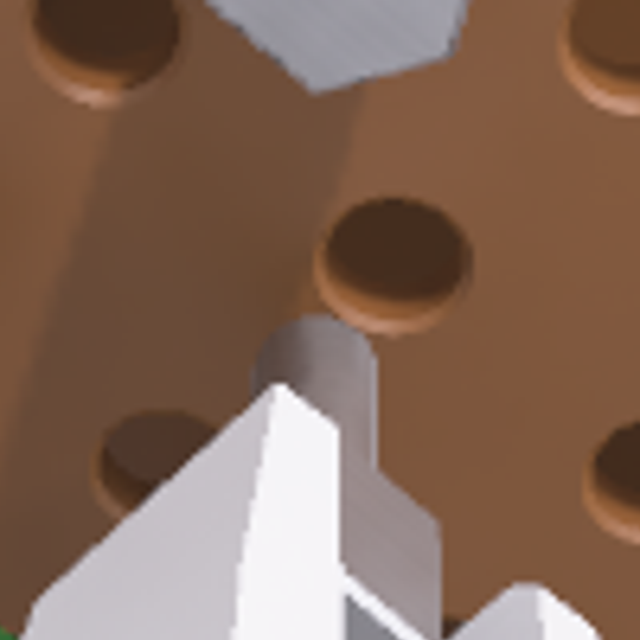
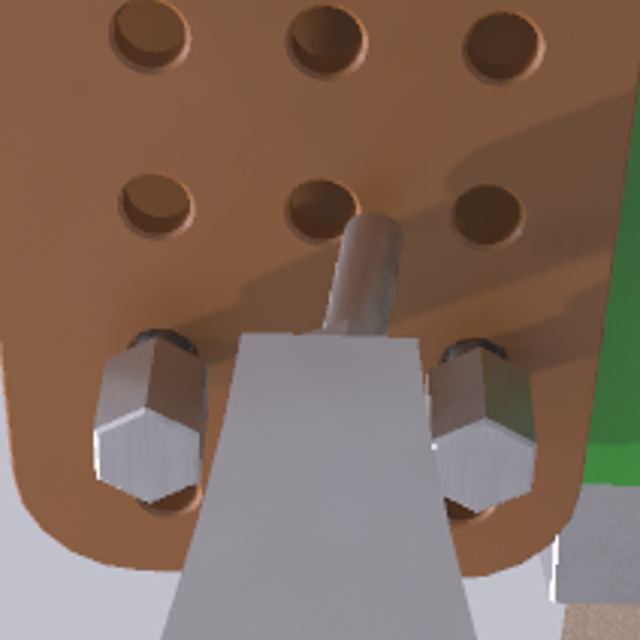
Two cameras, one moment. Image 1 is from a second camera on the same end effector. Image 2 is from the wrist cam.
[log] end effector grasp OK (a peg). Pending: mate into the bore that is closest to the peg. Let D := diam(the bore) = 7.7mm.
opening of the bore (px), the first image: (393, 265)
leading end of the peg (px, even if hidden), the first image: (316, 369)
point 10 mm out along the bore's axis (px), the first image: (393, 365)
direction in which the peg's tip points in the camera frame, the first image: [0.00, -0.50, 0.86]
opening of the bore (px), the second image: (322, 212)
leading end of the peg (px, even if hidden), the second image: (374, 233)
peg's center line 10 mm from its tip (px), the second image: (363, 288)
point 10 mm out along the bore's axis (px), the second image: (320, 259)
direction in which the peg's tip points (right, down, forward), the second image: [0.13, -0.71, 0.69]
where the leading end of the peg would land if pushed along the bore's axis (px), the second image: (374, 215)
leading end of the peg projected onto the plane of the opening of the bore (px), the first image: (317, 331)
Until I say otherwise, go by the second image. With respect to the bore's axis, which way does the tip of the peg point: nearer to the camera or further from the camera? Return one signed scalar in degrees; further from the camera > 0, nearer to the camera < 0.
-6
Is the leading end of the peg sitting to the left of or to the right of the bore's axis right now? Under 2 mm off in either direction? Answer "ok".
right
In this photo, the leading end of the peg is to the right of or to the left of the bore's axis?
right
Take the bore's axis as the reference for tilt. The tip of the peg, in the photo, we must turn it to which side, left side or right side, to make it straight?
left
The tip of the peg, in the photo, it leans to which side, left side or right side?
right
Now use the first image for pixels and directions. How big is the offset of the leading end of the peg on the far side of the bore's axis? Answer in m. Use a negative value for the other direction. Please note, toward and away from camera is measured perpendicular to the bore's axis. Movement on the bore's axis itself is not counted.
0.004
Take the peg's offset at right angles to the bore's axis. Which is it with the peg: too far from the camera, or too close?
Too far from the camera, 4 mm.
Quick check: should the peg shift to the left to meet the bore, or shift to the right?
It should shift to the right.
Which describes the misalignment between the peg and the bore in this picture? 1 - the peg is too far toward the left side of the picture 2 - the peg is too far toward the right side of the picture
1
